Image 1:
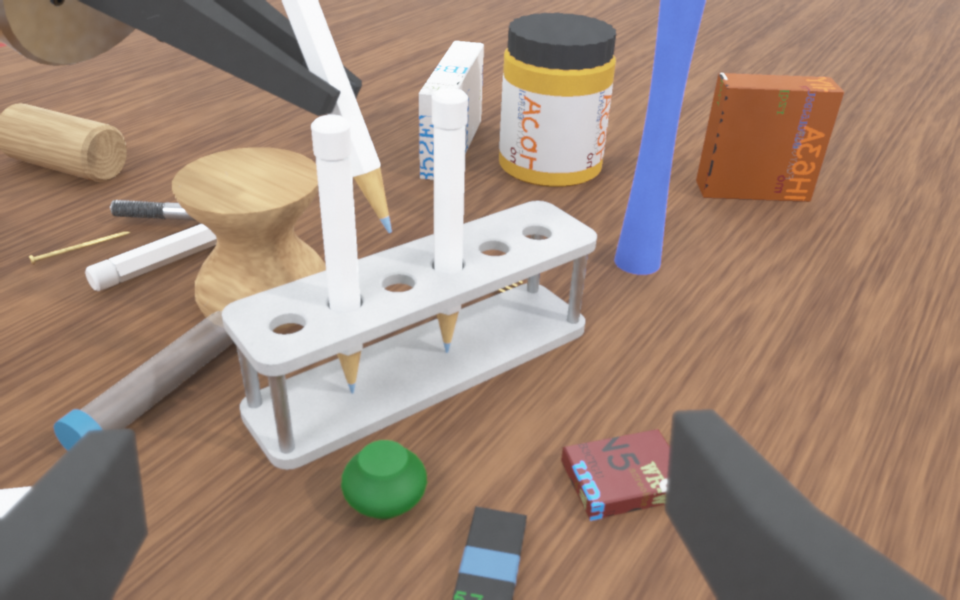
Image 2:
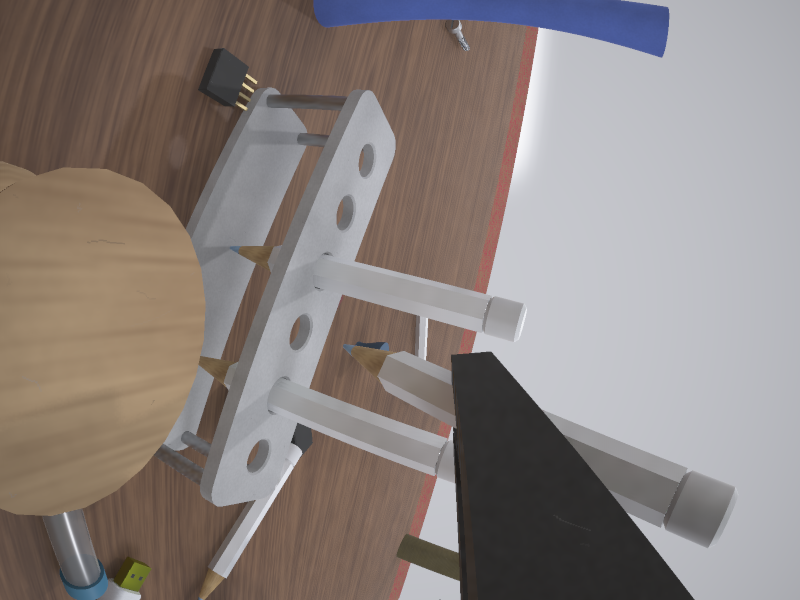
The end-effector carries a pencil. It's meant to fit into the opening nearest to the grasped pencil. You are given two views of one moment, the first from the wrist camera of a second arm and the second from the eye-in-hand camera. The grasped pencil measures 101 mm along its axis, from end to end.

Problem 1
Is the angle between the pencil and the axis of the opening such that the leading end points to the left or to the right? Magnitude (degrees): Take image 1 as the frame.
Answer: Right, 19°

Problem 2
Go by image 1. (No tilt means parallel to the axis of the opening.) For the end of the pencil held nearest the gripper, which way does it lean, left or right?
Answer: left

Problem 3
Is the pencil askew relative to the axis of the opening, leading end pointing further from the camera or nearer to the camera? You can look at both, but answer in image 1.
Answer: Nearer

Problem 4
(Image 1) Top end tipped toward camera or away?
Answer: away

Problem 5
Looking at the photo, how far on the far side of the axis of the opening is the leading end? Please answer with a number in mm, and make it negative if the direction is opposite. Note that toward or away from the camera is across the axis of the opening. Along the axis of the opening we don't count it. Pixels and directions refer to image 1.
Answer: 4.1

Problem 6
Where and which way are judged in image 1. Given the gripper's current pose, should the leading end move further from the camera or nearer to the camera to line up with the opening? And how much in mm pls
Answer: Nearer, 4.1 mm

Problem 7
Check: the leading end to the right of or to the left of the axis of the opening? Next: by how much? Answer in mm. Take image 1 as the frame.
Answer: Left, 2.2 mm

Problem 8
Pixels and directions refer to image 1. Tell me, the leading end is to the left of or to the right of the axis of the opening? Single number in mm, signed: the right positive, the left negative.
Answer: -2.2
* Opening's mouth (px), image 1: (398,281)
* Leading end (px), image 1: (390,232)
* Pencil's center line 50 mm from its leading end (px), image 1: (331,82)
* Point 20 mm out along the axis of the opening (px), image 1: (396,230)
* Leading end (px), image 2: (344,345)
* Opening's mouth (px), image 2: (301,333)
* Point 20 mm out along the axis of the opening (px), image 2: (359,352)
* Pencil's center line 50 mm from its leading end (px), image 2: (487,415)
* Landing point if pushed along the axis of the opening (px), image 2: (294,329)
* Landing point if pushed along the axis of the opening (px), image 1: (391,275)

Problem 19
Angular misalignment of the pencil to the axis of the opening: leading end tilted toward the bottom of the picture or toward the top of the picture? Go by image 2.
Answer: Up

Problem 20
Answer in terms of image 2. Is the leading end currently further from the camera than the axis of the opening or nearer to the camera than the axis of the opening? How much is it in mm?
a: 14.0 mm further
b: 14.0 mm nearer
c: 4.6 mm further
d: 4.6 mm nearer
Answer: d

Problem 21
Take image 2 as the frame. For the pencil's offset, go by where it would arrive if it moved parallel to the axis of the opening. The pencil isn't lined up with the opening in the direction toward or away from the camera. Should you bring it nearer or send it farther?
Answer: Farther
